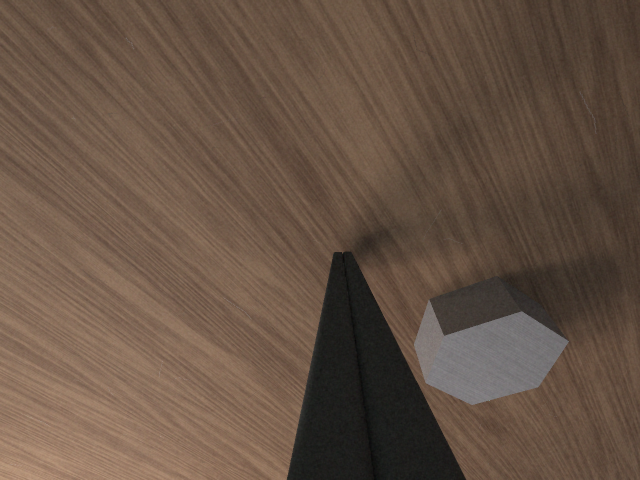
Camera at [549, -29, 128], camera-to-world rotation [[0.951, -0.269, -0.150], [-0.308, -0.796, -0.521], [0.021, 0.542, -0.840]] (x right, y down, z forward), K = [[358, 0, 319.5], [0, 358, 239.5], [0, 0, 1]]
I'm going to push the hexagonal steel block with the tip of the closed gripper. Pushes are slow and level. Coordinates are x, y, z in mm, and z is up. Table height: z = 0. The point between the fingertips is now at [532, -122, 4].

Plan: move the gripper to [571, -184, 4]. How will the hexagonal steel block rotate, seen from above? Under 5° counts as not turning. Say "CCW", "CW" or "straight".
CCW

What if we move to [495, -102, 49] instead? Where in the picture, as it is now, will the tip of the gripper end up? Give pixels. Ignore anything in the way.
[222, 334]
